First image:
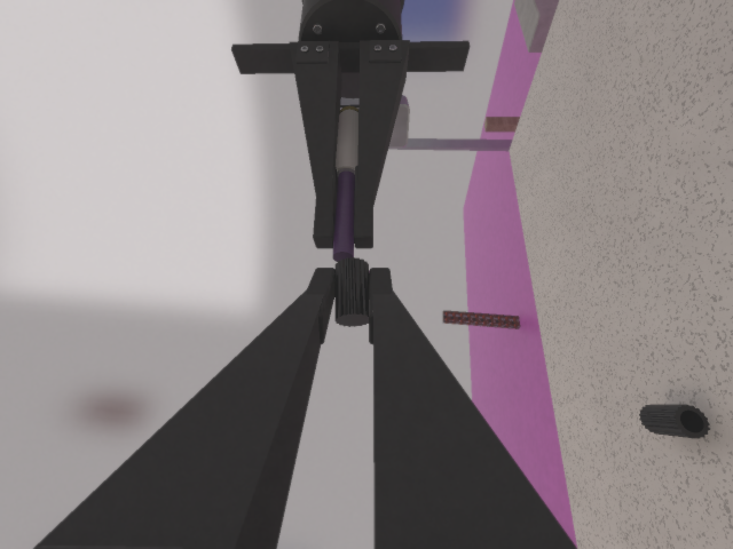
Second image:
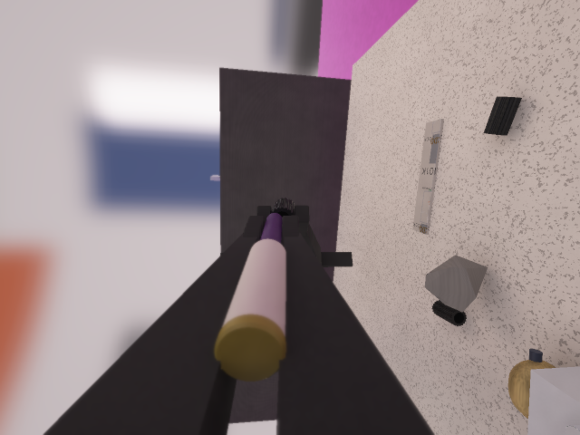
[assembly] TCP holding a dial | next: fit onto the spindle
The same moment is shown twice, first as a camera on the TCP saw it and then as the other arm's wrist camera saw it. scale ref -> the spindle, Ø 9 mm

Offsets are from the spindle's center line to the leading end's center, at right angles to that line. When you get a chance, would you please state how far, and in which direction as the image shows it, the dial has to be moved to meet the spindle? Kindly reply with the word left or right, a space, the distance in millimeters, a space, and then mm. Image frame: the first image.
left 3.8 mm

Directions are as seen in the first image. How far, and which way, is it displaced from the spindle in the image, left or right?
3.8 mm right

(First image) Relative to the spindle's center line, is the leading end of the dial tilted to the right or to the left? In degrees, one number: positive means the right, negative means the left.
-3

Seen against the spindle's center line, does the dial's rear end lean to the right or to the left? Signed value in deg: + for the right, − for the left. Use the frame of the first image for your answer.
3
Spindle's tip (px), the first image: (343, 257)
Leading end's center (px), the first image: (351, 266)
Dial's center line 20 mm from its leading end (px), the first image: (353, 311)
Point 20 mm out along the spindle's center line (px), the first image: (340, 300)
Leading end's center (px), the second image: (281, 219)
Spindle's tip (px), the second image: (274, 220)
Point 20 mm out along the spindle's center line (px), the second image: (276, 211)
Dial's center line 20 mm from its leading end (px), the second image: (284, 209)
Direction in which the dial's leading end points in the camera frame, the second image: [-0.05, 0.30, -0.95]
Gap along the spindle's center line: 4.4 mm
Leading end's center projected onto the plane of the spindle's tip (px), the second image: (281, 221)
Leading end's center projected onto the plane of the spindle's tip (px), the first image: (352, 257)
